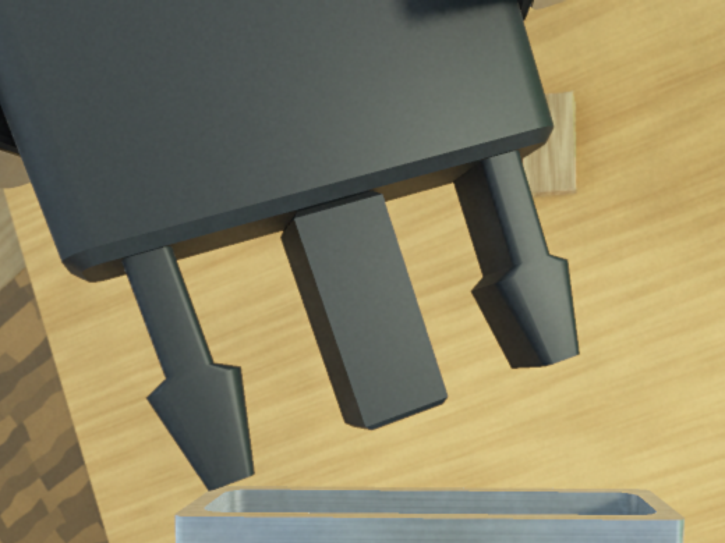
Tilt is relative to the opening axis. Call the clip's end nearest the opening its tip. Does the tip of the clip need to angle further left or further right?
Further left

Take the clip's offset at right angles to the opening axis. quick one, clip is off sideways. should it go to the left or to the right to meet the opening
to the right

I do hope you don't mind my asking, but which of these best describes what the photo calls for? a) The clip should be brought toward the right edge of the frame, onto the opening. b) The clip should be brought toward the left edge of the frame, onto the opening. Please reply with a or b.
a

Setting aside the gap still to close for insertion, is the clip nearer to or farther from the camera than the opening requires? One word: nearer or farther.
nearer

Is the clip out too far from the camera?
No
